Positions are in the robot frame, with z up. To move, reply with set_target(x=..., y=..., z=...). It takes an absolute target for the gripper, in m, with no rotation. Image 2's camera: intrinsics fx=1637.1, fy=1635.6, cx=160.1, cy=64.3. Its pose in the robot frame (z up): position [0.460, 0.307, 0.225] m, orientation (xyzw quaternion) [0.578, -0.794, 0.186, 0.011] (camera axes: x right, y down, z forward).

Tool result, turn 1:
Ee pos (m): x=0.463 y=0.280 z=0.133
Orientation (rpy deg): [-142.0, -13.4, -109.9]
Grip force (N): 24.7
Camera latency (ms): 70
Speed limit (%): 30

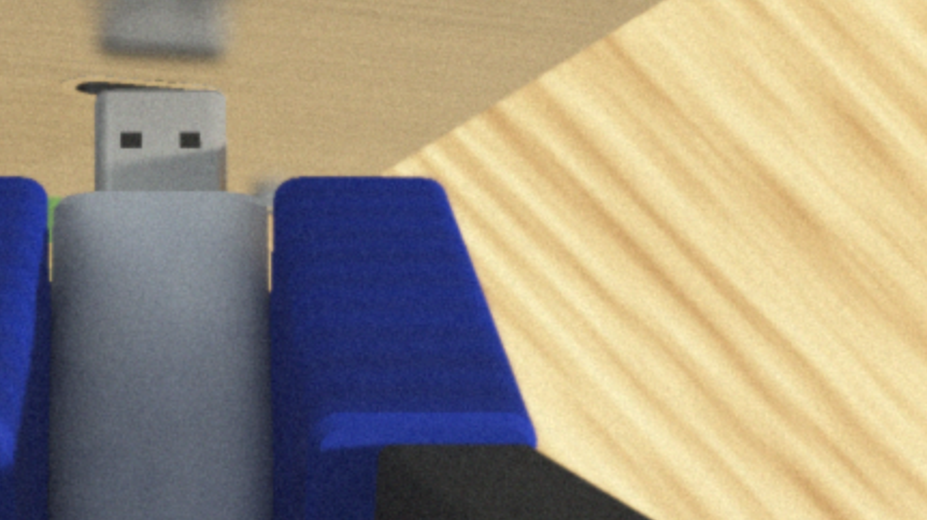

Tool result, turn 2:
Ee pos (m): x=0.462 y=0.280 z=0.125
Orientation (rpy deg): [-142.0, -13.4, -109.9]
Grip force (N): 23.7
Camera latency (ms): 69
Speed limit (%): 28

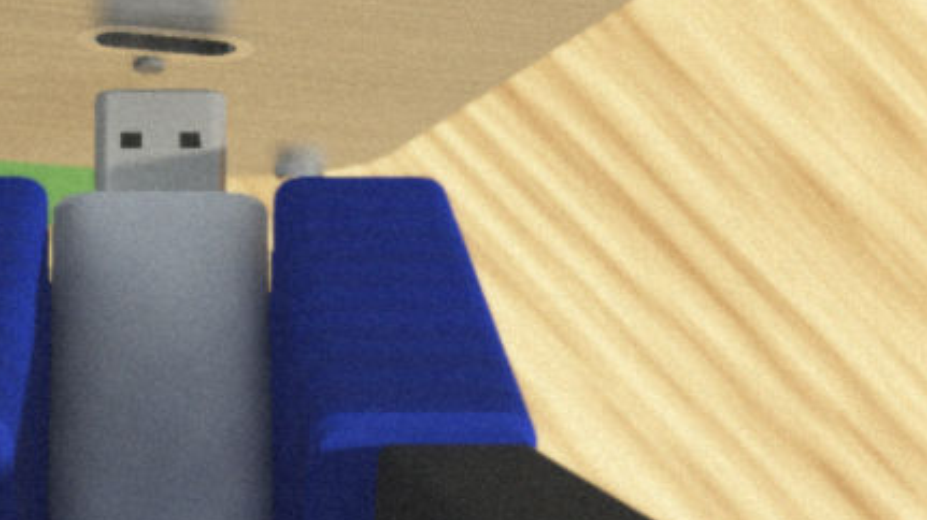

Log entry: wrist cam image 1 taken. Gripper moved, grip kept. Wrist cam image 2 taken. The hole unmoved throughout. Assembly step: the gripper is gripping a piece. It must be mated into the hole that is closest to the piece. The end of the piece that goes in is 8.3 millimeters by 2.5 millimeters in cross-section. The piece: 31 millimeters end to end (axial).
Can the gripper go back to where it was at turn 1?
set_target(x=0.463, y=0.280, z=0.133)
